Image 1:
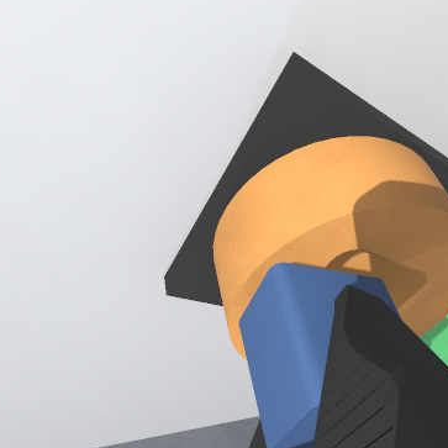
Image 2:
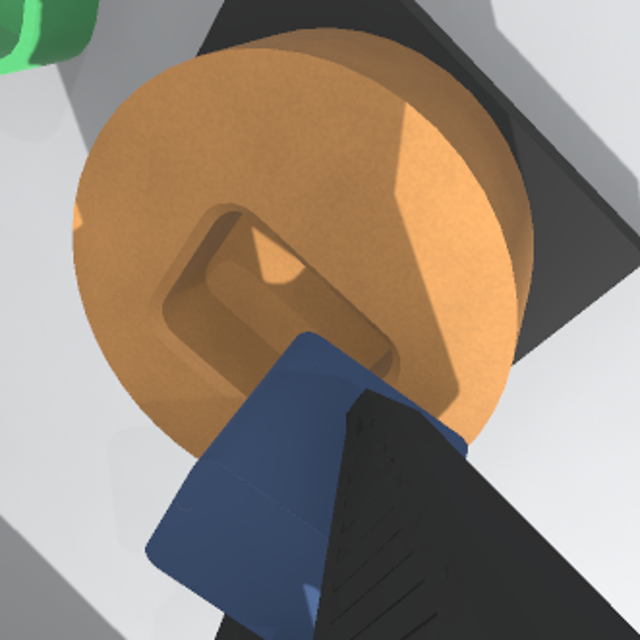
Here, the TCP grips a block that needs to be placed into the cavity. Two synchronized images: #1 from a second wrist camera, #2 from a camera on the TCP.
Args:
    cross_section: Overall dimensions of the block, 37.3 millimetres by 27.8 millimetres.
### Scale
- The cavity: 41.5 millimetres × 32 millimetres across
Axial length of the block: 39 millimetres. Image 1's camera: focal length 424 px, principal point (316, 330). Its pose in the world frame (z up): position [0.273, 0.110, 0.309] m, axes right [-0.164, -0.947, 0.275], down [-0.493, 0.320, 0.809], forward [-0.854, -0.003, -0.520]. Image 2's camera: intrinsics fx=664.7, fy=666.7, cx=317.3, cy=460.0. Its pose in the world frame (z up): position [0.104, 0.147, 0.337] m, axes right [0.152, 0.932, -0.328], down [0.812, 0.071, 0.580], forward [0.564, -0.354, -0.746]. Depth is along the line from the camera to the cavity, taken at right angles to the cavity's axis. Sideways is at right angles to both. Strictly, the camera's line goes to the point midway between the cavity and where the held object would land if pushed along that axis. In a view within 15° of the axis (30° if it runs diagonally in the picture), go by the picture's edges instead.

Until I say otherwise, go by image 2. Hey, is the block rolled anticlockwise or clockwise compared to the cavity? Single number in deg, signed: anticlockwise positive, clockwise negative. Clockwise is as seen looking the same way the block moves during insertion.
8

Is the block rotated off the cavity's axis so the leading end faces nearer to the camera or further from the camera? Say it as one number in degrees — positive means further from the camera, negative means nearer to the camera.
0

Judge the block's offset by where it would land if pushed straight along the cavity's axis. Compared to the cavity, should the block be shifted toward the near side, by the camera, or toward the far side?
Toward the near side, 2.5 mm.

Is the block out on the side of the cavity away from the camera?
Yes

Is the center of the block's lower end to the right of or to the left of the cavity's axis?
right

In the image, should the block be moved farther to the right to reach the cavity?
No
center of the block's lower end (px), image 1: (312, 303)
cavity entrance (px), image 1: (362, 299)
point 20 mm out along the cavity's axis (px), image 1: (384, 350)
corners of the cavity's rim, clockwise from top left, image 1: (347, 250), (436, 281), (374, 335), (285, 317)
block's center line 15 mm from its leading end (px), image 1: (327, 346)
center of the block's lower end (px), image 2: (351, 434)
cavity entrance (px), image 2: (268, 341)
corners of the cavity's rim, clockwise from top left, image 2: (225, 200), (402, 363), (303, 453), (148, 320)
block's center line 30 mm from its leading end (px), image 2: (295, 541)
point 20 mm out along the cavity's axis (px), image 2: (223, 394)
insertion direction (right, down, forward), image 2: [0.33, -0.58, 0.75]
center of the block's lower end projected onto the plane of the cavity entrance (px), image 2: (360, 417)
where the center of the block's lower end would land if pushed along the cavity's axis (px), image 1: (306, 287)
